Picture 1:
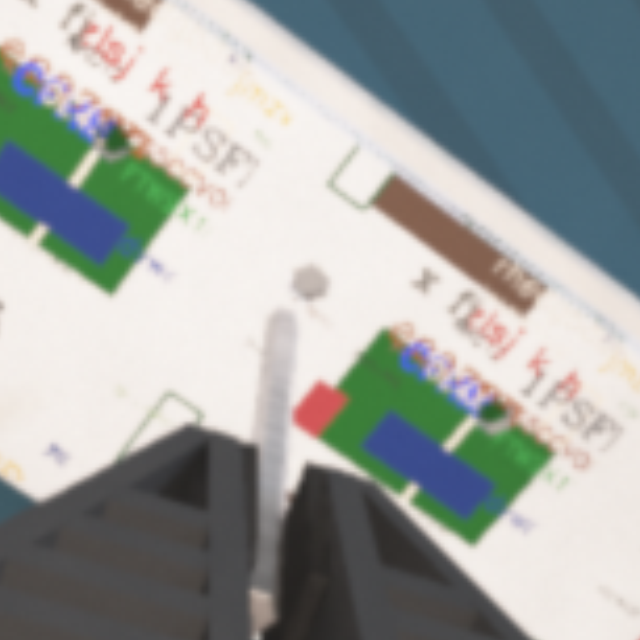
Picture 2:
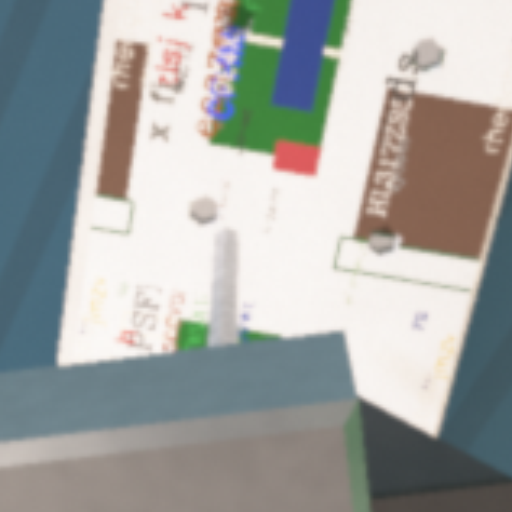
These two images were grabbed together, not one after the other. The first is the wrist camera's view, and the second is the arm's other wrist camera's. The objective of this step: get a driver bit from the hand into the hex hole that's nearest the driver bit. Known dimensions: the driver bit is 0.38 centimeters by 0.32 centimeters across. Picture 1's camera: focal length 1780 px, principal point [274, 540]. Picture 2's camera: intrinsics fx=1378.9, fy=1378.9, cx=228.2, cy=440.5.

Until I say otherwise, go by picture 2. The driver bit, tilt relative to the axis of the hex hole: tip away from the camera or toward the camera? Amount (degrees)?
Toward, 2 degrees

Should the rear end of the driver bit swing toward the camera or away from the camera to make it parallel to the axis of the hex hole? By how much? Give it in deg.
Toward, 2 degrees

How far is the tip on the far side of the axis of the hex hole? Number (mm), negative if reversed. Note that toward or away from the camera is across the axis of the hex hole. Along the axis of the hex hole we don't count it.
1.6

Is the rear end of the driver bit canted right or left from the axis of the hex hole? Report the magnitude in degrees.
Left, 1 degree

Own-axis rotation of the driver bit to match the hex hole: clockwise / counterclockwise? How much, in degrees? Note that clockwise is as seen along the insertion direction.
Hard to tell from this view: somewhere between 30 degrees clockwise and 0 degrees. I'd look again from closer, or from another side.
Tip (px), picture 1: [282, 321]
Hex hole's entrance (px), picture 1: [309, 284]
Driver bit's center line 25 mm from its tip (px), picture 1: [274, 402]
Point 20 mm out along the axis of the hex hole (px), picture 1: [311, 346]
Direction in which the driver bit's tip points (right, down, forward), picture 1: [0.04, -0.42, 0.91]
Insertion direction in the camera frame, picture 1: [0.01, -0.44, 0.90]
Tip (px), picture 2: [226, 238]
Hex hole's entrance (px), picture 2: [204, 211]
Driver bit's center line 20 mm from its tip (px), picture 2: [224, 296]
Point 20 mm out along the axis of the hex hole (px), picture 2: [201, 259]
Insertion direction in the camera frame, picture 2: [0.00, -0.46, 0.89]
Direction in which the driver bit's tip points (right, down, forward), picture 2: [0.01, -0.49, 0.87]
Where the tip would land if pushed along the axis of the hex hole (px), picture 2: [227, 223]
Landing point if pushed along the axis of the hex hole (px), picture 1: [282, 301]

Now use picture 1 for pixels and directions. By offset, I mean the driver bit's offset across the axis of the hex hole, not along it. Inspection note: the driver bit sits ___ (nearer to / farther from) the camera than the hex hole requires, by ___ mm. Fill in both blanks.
Farther from, 2.0 mm

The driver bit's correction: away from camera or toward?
Toward the camera.
